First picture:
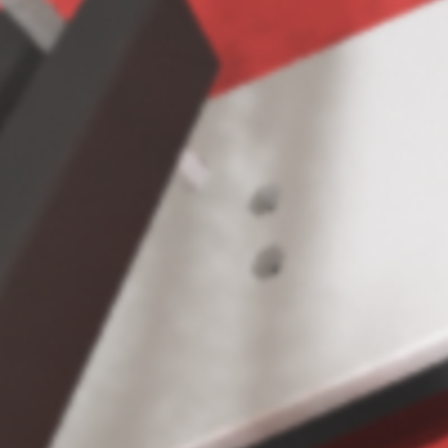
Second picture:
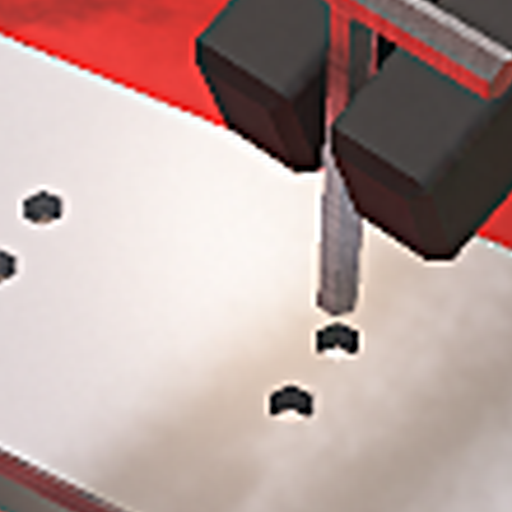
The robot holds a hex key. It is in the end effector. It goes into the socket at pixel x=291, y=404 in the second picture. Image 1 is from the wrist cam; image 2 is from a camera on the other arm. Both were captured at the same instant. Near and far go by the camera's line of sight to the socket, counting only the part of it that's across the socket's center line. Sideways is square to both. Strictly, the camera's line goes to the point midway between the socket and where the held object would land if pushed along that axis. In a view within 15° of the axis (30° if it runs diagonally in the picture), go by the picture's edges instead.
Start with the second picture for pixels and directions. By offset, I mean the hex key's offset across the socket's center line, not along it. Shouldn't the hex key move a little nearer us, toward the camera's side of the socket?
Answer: Yes

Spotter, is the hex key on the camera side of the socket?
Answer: No

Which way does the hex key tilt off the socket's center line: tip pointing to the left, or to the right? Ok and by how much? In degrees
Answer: 0°

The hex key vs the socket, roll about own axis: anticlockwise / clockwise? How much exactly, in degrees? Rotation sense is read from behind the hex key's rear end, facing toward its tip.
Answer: Hard to tell from this view: somewhere between 16° clockwise and 17° anticlockwise. I'd look again from closer, or from another side.
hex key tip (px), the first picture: (196, 178)
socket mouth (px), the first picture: (264, 199)
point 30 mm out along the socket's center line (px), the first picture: (114, 37)
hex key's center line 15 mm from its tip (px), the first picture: (117, 96)
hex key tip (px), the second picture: (337, 302)
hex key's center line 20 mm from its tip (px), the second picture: (347, 126)
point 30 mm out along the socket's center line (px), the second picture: (300, 155)
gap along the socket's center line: 11.0 mm
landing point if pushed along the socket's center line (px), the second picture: (332, 386)
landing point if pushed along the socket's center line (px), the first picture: (248, 233)
